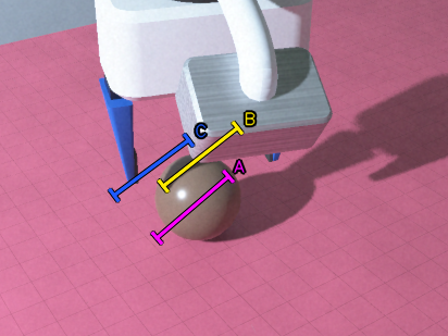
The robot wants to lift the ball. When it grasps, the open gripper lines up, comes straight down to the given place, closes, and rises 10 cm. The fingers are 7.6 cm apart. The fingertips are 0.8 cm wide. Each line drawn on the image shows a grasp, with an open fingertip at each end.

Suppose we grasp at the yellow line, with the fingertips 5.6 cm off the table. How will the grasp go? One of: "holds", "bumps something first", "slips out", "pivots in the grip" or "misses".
misses
